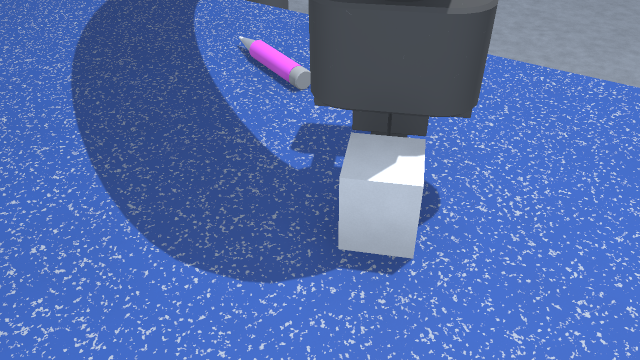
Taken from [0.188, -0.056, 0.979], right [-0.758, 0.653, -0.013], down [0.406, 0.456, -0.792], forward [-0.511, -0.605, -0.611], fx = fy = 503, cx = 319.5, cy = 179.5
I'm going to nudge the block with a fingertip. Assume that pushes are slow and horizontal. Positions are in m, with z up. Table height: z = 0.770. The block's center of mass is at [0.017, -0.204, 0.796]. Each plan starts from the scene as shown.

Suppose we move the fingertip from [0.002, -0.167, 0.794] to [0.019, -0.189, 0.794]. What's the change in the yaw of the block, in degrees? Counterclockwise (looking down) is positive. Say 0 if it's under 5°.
-18

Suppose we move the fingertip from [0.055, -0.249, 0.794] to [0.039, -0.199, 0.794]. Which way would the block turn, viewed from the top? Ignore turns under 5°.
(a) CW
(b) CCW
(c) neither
b

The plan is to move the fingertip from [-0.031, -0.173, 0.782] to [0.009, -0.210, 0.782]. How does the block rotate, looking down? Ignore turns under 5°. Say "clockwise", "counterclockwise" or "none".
counterclockwise

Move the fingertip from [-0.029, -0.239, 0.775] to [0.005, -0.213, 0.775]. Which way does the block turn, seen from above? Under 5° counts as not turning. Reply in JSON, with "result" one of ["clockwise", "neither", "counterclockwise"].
{"result": "neither"}

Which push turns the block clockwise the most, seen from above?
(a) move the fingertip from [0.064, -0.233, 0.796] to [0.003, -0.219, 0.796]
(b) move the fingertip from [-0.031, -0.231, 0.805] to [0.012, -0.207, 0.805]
(a)

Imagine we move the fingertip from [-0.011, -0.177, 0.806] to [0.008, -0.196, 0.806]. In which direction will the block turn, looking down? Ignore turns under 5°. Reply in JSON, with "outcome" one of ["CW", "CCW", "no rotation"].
{"outcome": "no rotation"}

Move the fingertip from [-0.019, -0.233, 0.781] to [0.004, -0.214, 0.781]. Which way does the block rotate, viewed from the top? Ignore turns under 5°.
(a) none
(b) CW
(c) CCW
a

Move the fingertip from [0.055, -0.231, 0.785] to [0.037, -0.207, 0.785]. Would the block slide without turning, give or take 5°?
No

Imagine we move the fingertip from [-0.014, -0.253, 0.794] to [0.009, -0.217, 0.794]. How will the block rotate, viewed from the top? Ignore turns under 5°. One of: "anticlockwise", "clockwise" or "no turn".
no turn

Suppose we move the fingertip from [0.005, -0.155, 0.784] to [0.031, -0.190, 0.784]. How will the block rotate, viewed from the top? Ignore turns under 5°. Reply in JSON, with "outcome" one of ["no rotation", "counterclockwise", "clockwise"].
{"outcome": "clockwise"}

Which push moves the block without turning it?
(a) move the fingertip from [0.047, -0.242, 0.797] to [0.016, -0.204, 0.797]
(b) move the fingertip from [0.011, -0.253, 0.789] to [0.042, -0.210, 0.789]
(a)
